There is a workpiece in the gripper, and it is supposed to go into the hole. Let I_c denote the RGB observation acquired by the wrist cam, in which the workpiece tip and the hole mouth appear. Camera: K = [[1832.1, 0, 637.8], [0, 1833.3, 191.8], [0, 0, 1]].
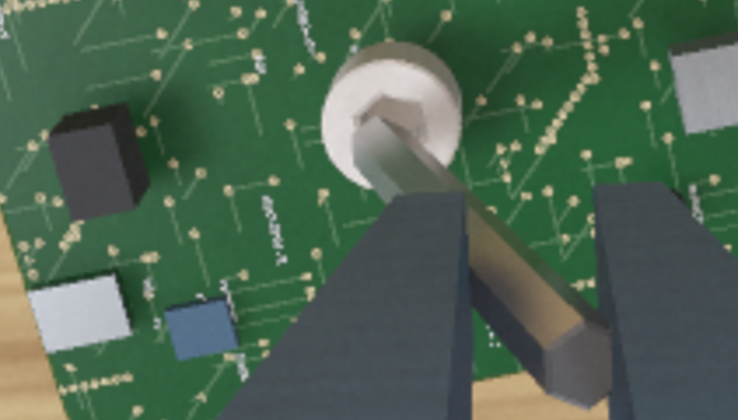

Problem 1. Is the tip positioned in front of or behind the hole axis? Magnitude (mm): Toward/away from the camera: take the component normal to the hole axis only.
1.0 mm behind
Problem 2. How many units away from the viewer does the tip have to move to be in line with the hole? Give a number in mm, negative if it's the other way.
-1.0
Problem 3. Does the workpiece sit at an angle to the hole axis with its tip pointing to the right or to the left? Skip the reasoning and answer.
left
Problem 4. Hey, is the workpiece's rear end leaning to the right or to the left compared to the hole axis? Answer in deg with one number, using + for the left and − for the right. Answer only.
-13
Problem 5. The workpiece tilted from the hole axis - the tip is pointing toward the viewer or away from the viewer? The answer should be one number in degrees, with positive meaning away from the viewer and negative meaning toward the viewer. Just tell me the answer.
8
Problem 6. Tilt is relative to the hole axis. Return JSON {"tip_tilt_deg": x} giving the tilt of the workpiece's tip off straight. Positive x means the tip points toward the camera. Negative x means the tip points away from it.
{"tip_tilt_deg": -8}
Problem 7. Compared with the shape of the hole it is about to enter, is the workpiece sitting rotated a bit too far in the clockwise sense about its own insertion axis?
Yes
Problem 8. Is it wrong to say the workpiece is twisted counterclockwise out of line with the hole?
Yes
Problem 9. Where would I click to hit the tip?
[378, 145]
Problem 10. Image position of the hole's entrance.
[390, 127]
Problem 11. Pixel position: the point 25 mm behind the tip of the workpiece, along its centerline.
[431, 201]
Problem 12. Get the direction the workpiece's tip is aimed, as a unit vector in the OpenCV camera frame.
[-0.32, -0.22, 0.92]
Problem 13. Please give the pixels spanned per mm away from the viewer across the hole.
9.2
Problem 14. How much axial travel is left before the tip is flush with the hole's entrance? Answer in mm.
3.7 mm
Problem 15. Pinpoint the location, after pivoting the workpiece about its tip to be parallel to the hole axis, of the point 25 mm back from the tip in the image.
[360, 225]
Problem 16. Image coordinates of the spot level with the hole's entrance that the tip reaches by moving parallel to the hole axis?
[380, 135]
